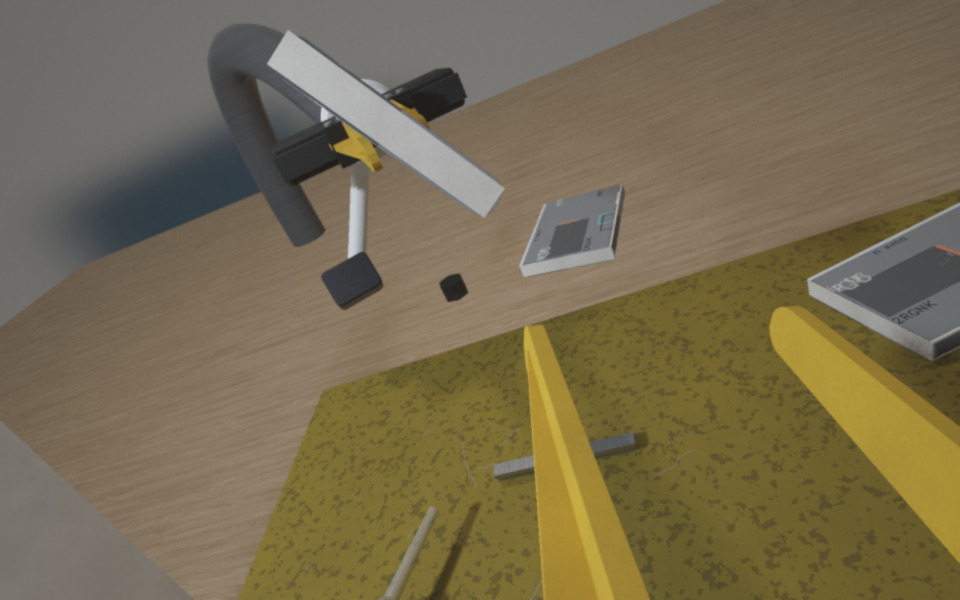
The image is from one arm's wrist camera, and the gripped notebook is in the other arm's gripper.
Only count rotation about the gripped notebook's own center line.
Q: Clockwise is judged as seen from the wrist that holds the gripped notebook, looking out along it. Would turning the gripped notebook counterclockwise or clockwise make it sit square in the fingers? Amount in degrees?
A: 30° counterclockwise

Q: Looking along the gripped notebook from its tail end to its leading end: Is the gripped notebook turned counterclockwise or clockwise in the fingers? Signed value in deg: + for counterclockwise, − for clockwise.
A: -30

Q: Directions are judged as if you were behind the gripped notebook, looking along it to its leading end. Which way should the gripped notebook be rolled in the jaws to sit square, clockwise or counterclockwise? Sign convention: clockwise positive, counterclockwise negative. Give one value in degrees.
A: -30
